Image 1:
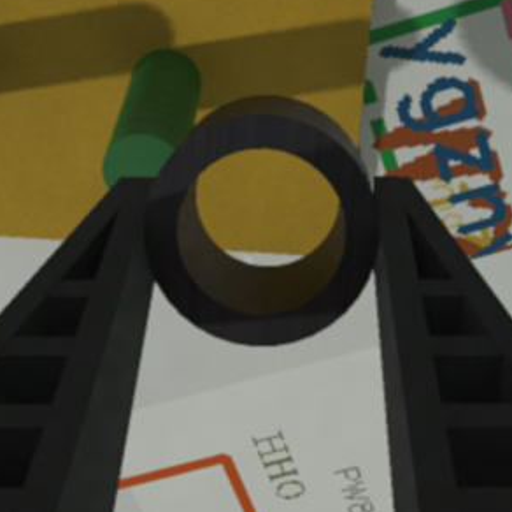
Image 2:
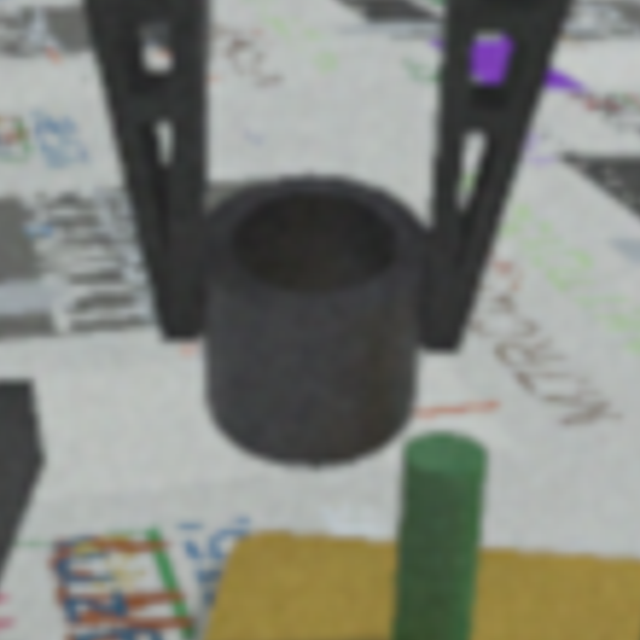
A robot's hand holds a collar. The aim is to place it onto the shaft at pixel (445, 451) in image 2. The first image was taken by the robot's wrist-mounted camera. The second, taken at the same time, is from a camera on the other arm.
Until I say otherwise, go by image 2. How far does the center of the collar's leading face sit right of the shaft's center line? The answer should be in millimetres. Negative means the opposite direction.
-14
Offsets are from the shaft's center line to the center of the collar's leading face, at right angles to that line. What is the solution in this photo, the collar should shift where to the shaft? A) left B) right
B
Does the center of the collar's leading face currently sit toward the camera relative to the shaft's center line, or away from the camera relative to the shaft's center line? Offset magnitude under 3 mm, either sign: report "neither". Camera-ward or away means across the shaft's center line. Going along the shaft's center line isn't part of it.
neither
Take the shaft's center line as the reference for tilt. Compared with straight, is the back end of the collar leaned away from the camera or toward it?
Toward the camera
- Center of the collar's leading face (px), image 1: x=267, y=195
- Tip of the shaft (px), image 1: x=143, y=172
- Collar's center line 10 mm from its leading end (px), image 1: x=264, y=214
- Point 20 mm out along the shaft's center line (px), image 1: x=117, y=267
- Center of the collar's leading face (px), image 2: x=310, y=394
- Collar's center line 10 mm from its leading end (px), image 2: x=312, y=316
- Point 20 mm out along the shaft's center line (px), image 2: x=460, y=264
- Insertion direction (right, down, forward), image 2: [-0.07, 0.87, 0.48]
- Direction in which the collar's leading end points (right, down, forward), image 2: [-0.08, 0.69, 0.72]
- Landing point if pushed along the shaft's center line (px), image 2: x=309, y=446
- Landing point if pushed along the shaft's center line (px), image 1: x=269, y=171
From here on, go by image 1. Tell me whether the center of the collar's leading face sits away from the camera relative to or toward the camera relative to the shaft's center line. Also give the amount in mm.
Toward, 3 mm
